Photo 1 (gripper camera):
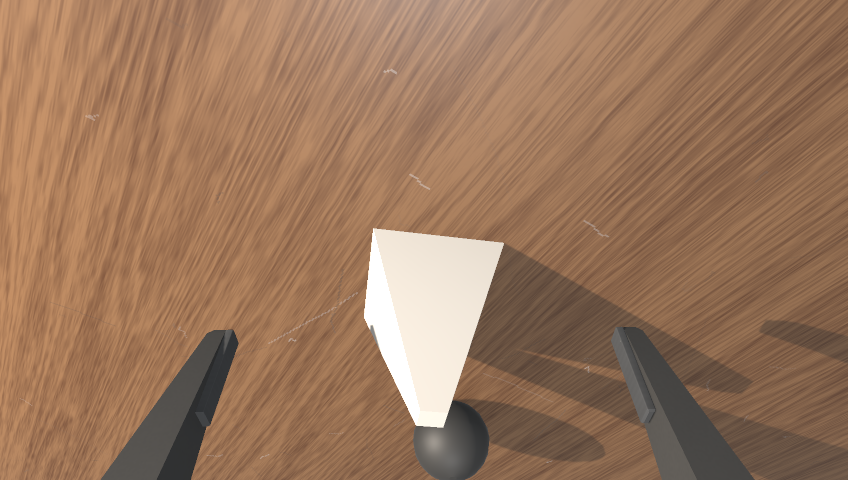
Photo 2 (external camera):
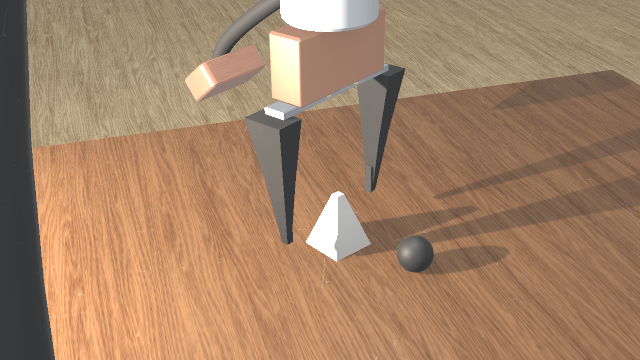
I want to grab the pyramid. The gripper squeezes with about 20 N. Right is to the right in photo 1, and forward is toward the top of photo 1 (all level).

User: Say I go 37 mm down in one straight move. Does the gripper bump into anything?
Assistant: Yes.
